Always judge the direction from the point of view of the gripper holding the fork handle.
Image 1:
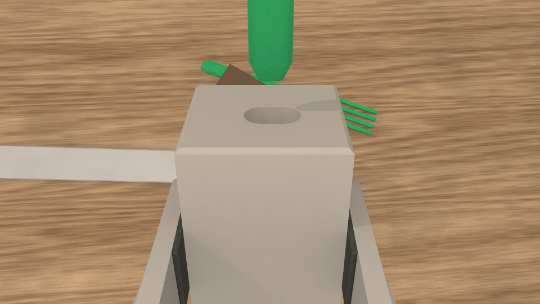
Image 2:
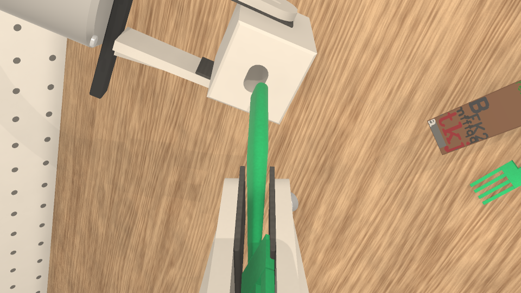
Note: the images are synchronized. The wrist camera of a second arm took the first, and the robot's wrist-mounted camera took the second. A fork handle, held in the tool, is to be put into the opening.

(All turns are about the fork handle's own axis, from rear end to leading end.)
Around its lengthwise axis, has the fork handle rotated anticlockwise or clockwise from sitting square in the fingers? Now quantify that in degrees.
Clockwise, 23.0°
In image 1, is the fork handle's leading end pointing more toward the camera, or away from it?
Away
